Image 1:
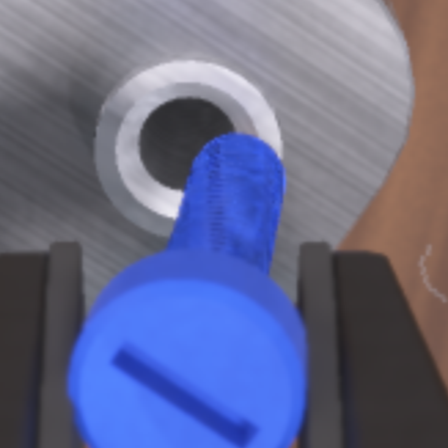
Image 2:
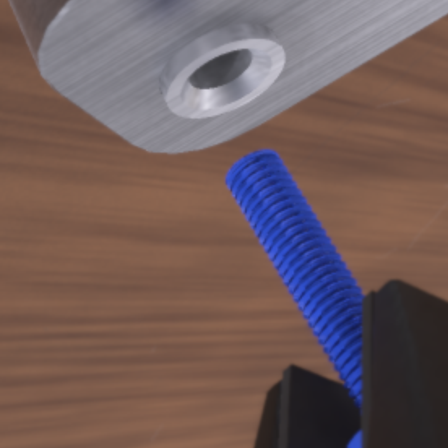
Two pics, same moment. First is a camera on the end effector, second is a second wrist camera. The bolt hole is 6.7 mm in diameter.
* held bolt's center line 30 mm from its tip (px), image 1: (193, 361)
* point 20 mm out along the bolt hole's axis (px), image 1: (187, 256)
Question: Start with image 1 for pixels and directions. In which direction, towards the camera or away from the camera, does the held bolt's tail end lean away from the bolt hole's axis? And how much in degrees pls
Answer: towards, 0.6°
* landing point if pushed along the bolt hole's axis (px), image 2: (218, 99)
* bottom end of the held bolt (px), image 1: (238, 176)
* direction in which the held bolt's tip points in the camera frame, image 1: [0.10, -0.26, 0.96]
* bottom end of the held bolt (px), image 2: (251, 167)
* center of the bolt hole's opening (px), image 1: (187, 151)
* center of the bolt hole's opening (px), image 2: (226, 79)
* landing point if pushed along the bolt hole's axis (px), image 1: (236, 136)
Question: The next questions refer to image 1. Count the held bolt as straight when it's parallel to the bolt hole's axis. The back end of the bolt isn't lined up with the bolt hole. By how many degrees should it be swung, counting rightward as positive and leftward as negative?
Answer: +5.5°
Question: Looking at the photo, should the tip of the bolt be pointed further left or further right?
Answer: It should be pointed further left.
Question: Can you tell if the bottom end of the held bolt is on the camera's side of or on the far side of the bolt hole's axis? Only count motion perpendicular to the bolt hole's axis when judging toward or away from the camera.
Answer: camera's side
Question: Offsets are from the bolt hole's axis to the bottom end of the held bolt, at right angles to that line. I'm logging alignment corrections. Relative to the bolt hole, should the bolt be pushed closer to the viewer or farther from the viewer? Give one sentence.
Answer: It should be pushed farther from the viewer.
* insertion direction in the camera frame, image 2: [-0.43, -0.83, 0.35]
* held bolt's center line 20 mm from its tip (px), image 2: (351, 334)
